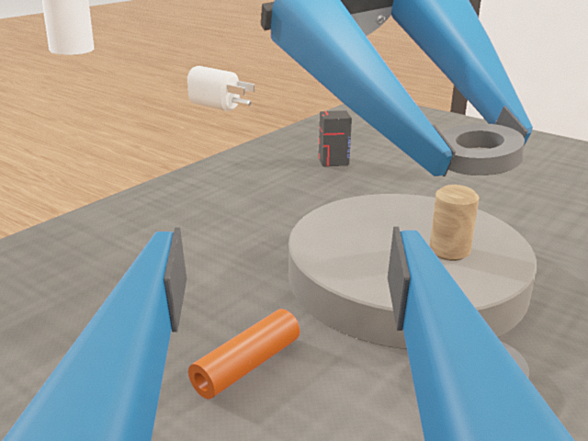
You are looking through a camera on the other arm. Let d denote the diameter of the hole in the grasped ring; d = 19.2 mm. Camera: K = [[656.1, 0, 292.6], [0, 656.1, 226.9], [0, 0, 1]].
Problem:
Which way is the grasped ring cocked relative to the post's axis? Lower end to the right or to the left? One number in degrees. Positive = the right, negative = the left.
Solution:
5.7
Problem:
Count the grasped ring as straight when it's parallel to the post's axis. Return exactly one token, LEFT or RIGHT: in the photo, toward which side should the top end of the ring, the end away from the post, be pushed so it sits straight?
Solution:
RIGHT
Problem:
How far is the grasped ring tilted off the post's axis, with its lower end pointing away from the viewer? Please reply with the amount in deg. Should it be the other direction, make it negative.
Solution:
5.1
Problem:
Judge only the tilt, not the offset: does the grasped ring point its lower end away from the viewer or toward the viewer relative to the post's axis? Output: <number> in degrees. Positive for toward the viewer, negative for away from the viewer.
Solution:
-5.1
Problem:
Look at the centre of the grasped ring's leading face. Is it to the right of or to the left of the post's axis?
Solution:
Right
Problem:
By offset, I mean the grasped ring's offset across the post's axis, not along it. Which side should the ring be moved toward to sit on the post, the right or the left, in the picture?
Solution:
left
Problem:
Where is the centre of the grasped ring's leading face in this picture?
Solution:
[479, 157]
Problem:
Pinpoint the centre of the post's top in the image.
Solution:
[457, 191]
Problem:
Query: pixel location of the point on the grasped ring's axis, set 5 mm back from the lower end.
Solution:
[479, 146]
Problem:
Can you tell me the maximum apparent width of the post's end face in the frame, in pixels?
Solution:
34 px
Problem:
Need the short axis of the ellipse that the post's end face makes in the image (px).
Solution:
13 px
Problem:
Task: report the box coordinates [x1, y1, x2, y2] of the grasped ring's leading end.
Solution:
[436, 140, 522, 175]
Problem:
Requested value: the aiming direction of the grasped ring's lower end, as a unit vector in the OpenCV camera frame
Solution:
[0.11, 0.86, 0.50]
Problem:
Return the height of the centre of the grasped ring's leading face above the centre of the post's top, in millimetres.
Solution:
16.0 mm
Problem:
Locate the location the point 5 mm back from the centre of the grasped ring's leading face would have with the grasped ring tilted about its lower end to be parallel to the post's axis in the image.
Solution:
[480, 145]
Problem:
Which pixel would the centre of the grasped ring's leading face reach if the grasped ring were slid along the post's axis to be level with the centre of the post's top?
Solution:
[473, 192]
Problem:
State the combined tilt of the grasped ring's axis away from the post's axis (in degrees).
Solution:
7.6 degrees
